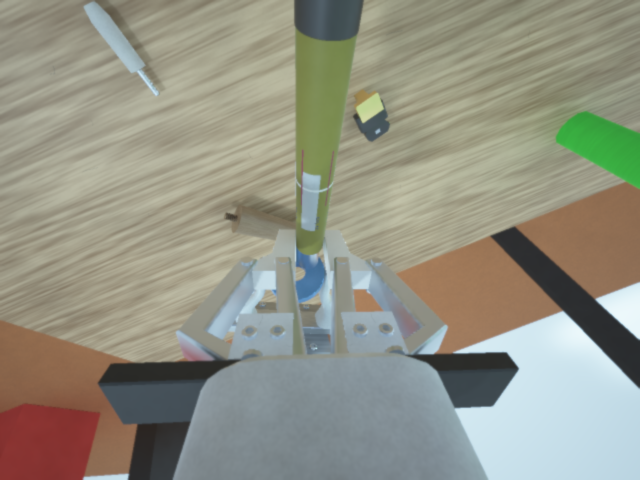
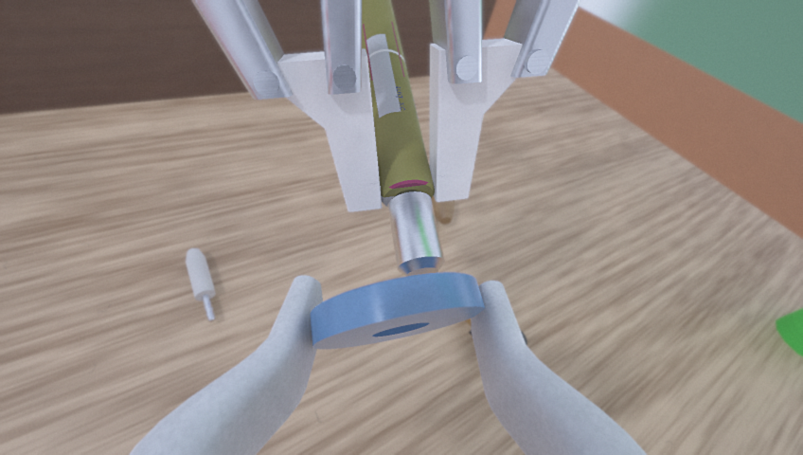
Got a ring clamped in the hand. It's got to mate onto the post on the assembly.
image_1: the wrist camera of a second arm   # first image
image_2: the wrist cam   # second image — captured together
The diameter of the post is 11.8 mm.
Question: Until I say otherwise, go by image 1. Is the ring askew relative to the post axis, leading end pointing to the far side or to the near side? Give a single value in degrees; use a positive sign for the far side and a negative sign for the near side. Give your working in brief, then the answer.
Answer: Leading end at (295, 271)
10 mm back along its center line: (296, 277)
If it were straight, that would be at (295, 278)
The difference has a component of 0.6 px to the far side
At about 1.41 px/mm, that's 0.6 / 1.41 = 0.4 mm
Its tail end leans asin(0.4 / 10) = 2° that way, so its leading end points to the near side
Final answer: -2
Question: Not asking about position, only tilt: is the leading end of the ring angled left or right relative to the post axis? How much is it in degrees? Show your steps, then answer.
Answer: Leading end at (295, 271)
10 mm back along its center line: (296, 277)
If it were straight, that would be at (295, 278)
The difference has a component of 0.8 px right
At about 1.53 px/mm, that's 0.8 / 1.53 = 0.5 mm
Its tail end leans asin(0.5 / 10) = 3° that way, so its leading end points left
Final answer: 3° left
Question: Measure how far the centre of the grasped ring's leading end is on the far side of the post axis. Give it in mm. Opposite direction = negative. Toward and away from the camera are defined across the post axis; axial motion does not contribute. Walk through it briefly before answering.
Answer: Image 1: leading end at (295, 271), post at (308, 262)
Image 2: leading end at (395, 299), post at (422, 273)
Let g be the gap along the axis, d the offset away from image 1's camera, and s the offset to the right in image 1
s ≈ -7.5 mm
In image 1 it looks 6.6 mm out along the axis: 0.46 g - 0.89 d - 0.04 s = 6.6
In image 2 it looks 4.6 mm out along the axis: 0.95 g + 0.3 d + 0.03 s = 4.6
Solving: g = 6.3 mm, d = -3.8 mm
Final answer: -3.8
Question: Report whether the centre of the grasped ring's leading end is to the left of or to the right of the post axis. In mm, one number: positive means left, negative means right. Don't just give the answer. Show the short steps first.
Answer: Leading end at (295, 271), post at (308, 262)
Gap along the axis ≈ 6.2 mm
Pushed straight on, it lands at (295, 267)
Its miss has a component of 12.3 px left
Scale that way ≈ 1.64 px/mm
Offset = 12.3 / 1.64 = 7.5 mm
Final answer: 7.5
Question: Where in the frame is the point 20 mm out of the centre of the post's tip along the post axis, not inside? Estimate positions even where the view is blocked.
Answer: (306, 275)
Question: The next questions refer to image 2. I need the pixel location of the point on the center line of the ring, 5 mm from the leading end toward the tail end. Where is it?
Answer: (399, 322)
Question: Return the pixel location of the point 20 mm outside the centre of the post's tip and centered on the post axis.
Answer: (439, 362)
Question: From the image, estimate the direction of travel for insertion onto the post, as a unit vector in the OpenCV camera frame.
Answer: [-0.15, -0.89, 0.44]
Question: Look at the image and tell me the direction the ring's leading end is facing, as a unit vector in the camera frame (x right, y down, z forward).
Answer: [-0.20, -0.90, 0.39]
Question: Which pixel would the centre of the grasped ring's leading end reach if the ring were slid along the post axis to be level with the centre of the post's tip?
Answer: (391, 273)
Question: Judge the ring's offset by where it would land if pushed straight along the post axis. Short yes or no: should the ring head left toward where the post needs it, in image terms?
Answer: No
